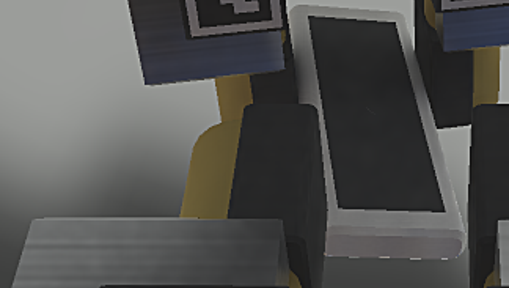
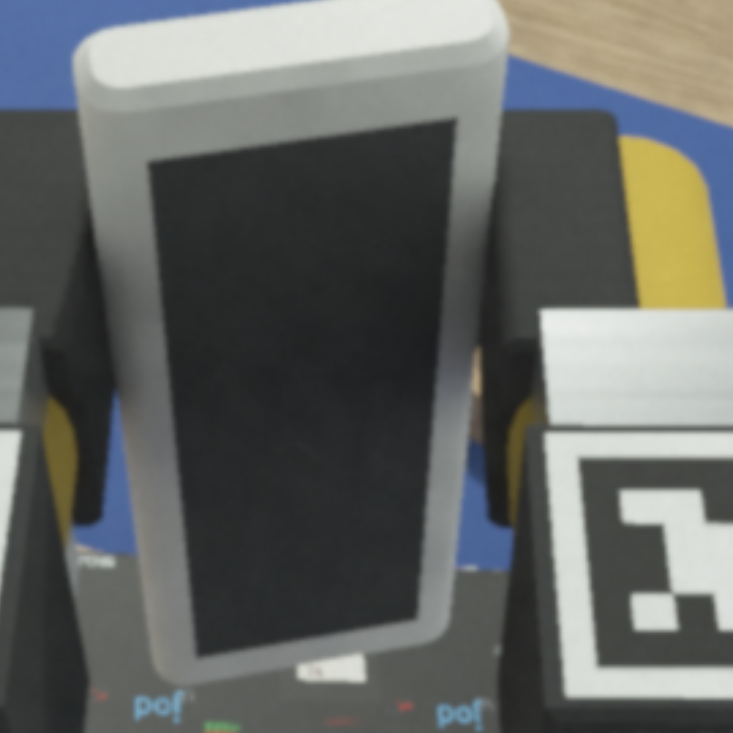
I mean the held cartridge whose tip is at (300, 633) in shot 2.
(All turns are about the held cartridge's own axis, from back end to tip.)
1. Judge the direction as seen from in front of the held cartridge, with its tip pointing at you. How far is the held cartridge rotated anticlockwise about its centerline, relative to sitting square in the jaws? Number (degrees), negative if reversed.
-12

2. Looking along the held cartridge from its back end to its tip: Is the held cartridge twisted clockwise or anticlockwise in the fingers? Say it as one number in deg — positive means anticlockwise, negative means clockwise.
12

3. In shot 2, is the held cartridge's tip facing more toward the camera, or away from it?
Away
